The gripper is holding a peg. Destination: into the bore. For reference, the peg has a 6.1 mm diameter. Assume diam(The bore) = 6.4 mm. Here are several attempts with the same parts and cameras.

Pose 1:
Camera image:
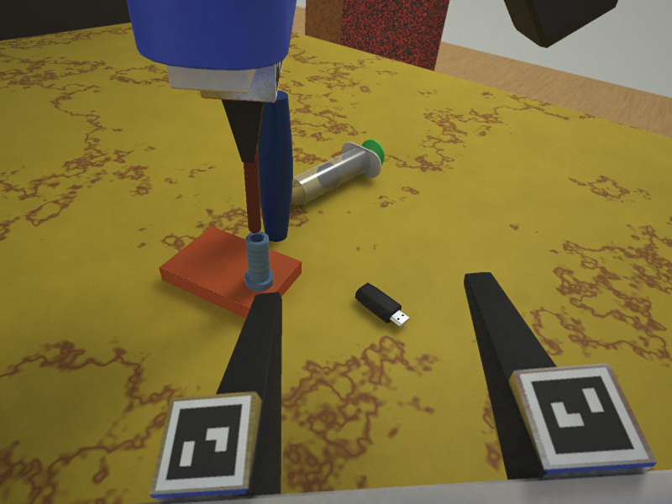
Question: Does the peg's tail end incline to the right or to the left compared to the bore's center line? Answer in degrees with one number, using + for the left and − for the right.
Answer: 0
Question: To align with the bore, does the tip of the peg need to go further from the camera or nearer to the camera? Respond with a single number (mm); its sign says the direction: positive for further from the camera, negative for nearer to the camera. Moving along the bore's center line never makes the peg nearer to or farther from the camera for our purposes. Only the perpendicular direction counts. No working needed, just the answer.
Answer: -1.7
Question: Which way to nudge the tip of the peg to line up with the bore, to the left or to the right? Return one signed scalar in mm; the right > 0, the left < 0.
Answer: 0.8
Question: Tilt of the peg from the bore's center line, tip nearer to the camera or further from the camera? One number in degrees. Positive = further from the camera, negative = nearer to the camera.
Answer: 0
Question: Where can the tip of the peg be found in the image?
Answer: (255, 232)
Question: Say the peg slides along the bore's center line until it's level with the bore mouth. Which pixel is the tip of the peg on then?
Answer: (255, 235)
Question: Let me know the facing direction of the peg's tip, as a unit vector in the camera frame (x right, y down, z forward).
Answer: [-0.08, 0.77, 0.64]

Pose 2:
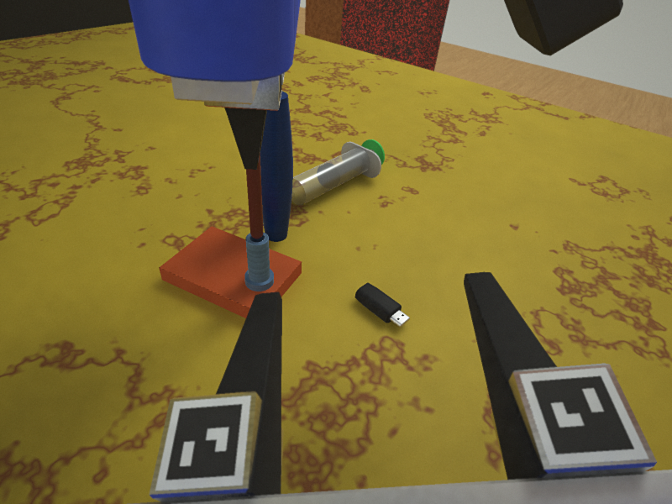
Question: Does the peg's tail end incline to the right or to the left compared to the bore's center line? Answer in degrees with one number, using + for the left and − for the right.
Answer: 0
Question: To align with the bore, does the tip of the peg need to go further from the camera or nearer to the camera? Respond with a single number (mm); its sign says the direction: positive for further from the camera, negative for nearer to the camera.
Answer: 0.0
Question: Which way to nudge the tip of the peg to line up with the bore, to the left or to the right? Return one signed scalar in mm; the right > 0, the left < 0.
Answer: 0.0
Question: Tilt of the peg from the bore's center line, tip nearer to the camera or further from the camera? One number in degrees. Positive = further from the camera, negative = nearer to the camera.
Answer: 0
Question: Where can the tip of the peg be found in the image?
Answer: (257, 237)
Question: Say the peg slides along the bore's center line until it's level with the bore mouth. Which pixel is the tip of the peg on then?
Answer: (257, 237)
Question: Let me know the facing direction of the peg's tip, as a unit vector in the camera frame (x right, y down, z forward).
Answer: [-0.08, 0.76, 0.64]

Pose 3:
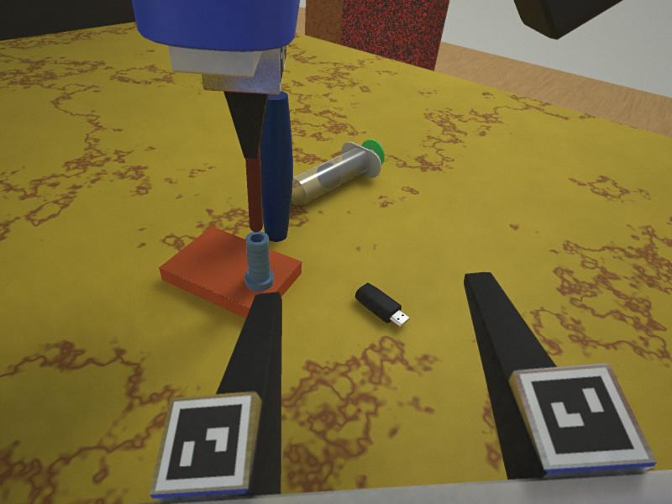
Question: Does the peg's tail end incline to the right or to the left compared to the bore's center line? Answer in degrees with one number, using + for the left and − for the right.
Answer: 0
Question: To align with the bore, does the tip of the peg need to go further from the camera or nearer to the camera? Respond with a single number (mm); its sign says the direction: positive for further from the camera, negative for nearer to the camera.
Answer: 1.3
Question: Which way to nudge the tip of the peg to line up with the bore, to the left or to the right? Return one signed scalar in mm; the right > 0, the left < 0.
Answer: 0.2
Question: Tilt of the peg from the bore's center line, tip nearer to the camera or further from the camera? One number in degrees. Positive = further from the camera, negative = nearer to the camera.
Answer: -1
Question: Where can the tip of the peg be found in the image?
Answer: (256, 230)
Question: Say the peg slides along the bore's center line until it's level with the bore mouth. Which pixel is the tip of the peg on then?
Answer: (256, 239)
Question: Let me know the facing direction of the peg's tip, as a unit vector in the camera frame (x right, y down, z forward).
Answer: [-0.08, 0.77, 0.63]

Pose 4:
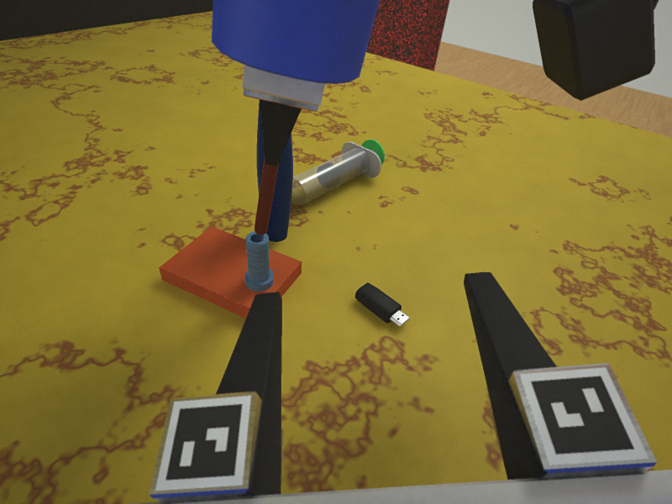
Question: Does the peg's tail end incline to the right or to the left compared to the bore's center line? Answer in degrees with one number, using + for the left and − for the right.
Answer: -9
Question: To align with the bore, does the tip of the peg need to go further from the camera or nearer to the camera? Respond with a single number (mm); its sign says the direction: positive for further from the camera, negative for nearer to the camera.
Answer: 2.7
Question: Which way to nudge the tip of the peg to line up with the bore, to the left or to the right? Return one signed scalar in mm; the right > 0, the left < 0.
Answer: -1.5
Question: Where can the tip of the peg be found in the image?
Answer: (260, 233)
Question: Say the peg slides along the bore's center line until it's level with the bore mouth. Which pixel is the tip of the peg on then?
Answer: (260, 241)
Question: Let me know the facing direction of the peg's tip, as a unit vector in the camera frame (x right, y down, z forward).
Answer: [-0.23, 0.74, 0.63]

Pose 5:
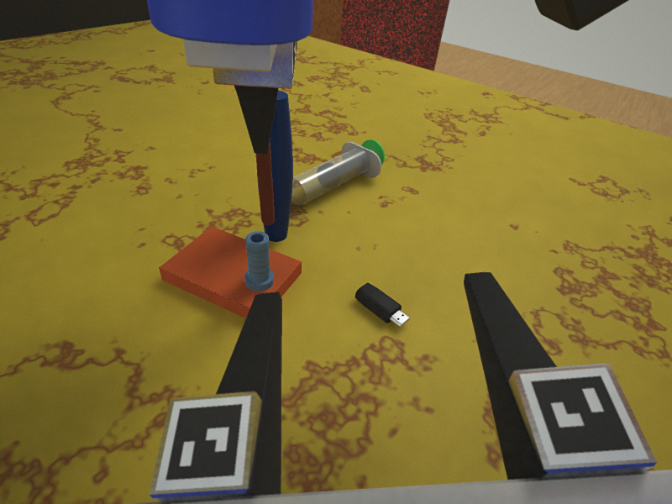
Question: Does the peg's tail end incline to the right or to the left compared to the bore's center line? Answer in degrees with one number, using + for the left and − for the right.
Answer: 2
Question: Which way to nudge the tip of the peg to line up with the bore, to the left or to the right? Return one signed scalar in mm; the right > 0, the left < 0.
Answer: -5.5
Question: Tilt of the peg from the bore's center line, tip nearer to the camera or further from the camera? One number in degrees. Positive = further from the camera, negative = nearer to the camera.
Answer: 2
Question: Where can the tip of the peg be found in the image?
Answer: (268, 223)
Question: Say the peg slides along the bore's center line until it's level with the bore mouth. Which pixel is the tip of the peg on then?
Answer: (268, 237)
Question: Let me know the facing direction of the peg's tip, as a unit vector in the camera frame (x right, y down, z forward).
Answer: [-0.05, 0.73, 0.68]

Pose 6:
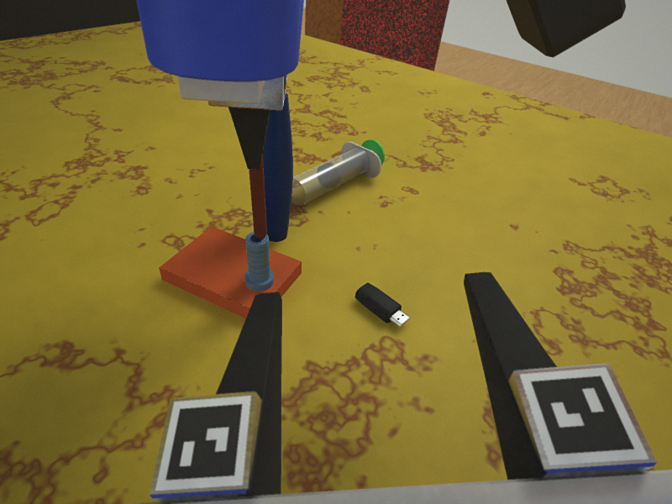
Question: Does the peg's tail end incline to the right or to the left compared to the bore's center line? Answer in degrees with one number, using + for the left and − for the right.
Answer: 1
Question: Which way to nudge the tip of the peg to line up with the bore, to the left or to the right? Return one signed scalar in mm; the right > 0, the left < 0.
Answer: -1.7
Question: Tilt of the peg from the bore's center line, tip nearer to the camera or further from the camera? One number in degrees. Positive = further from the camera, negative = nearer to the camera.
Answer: 0
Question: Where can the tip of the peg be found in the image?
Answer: (260, 237)
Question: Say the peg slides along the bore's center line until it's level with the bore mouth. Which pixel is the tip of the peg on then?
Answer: (260, 237)
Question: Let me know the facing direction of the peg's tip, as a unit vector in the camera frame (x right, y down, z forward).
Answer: [-0.06, 0.77, 0.64]

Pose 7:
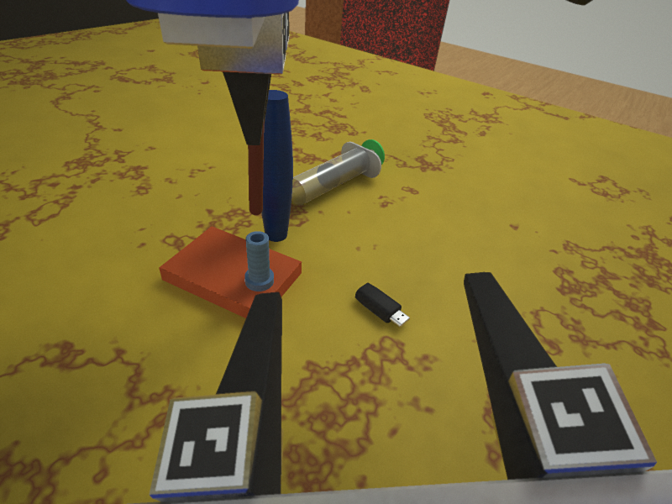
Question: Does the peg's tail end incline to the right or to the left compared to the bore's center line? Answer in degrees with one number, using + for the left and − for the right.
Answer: -2
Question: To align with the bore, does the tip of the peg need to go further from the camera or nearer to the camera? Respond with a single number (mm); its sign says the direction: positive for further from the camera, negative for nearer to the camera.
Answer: -0.1
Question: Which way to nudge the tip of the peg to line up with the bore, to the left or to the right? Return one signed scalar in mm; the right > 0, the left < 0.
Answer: 0.0
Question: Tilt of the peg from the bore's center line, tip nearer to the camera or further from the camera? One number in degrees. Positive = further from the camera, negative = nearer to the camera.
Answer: 7
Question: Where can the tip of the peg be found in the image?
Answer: (255, 213)
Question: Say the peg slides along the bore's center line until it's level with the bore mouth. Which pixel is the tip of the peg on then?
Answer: (257, 237)
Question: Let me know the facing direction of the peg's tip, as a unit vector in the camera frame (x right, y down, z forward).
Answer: [-0.14, 0.68, 0.72]

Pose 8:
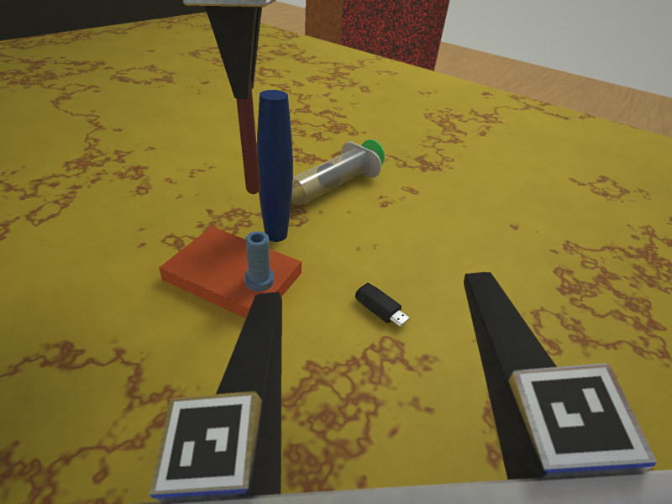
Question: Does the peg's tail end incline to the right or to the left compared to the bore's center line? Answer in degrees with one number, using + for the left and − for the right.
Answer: 2
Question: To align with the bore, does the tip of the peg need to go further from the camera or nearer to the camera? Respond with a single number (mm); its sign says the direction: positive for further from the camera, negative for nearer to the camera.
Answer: 2.5
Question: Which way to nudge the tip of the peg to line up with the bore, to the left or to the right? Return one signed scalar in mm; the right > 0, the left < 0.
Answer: 0.4
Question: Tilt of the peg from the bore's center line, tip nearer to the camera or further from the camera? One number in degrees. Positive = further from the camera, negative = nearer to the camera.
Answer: -8
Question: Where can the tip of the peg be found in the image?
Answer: (253, 193)
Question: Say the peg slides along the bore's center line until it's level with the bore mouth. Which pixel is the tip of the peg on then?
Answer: (256, 241)
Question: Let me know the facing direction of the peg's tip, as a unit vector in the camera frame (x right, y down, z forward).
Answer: [-0.02, 0.84, 0.54]
